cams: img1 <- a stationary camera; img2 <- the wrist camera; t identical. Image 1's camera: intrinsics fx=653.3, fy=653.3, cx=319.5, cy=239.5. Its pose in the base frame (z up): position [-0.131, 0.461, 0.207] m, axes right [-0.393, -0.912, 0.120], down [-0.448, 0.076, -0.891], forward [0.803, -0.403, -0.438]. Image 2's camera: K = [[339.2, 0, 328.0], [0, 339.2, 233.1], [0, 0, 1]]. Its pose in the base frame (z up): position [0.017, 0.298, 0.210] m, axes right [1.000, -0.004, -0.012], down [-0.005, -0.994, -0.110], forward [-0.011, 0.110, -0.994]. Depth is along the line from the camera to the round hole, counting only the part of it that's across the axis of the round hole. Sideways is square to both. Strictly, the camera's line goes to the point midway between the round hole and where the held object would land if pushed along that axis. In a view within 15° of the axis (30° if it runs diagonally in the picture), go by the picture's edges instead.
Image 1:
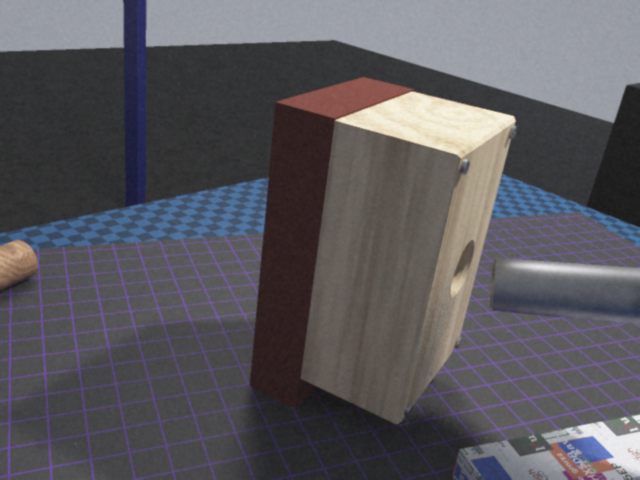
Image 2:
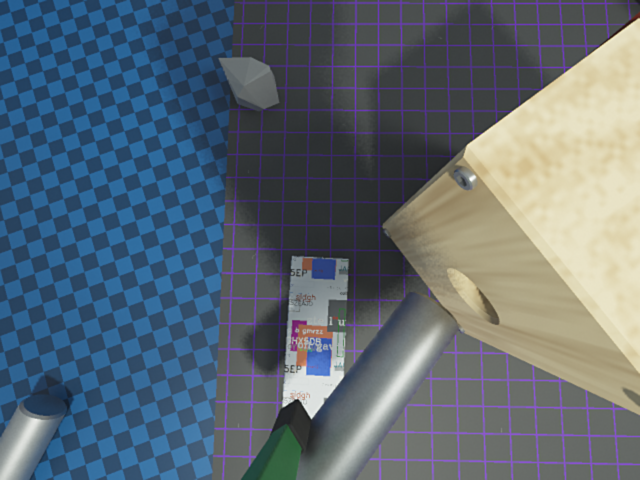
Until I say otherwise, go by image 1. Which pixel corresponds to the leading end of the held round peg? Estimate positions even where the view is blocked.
(491, 284)

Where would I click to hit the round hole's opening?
(462, 268)

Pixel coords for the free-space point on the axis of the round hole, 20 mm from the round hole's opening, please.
(506, 283)

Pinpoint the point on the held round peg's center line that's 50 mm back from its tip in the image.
(619, 294)

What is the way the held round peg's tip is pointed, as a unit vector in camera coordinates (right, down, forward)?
[-0.95, -0.07, 0.30]

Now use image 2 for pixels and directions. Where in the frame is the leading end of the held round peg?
(433, 308)

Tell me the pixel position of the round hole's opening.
(471, 295)

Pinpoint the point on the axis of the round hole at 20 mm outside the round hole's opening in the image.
(431, 327)

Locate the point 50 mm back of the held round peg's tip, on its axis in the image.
(352, 420)

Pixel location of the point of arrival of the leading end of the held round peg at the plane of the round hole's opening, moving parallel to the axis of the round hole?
(463, 285)

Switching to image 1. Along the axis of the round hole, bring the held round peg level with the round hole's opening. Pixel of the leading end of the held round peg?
(459, 272)

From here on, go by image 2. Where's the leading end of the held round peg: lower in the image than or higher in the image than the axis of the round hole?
higher

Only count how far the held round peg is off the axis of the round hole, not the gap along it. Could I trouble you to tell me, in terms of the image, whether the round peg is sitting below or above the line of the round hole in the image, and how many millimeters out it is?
Above, 5 mm

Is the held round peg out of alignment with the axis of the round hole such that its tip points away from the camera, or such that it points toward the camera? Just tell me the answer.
away

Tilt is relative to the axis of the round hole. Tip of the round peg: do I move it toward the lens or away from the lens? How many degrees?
Toward the lens, 7°

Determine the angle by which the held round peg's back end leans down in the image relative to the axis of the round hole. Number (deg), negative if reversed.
15

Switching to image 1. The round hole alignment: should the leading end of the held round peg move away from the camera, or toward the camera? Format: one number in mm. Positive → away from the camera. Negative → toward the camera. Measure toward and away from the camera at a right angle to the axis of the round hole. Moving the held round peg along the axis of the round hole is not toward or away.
4

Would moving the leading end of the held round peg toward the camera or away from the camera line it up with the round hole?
away

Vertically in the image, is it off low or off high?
Low

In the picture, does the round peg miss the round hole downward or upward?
It misses downward in the picture.
